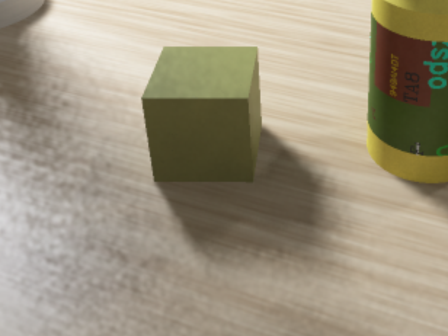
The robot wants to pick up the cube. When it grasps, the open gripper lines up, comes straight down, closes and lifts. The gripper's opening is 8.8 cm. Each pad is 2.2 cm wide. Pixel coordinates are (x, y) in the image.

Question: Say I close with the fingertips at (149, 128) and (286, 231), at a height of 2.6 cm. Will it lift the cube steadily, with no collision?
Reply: No
